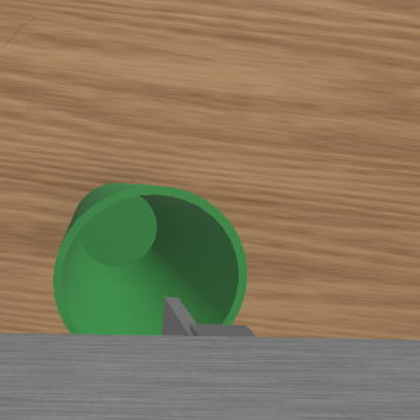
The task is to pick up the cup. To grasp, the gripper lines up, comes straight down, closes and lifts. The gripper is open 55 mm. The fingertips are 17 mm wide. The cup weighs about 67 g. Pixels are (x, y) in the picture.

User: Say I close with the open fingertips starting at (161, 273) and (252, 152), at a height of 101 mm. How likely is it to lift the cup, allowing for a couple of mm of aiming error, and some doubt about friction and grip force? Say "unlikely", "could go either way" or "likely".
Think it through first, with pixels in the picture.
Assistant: Way in: clear.
Between the pads: nothing. They close 7 mm short of it.
Answer: unlikely
